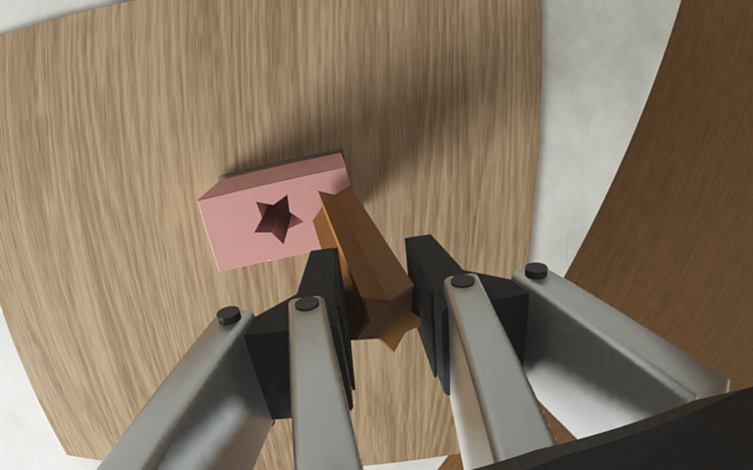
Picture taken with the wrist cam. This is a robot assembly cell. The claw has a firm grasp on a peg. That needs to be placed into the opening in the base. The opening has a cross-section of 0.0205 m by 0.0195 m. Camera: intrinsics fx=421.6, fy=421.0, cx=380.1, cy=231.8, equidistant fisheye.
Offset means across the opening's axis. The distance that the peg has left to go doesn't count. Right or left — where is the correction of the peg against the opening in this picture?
Left

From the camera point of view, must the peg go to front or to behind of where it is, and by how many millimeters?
To behind, 7.4 mm

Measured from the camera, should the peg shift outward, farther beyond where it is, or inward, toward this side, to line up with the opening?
Outward

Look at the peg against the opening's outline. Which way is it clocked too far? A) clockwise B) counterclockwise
A

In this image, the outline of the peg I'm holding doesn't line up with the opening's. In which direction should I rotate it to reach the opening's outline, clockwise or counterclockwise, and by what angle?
Counterclockwise, 3.9°.

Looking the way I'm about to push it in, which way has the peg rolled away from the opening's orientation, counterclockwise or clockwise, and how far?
Clockwise, 3.9°.

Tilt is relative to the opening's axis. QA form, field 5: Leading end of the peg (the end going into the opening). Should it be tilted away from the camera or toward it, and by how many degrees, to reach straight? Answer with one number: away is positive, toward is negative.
5.3°

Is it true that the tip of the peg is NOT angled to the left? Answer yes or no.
no

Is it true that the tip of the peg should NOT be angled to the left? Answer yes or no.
yes
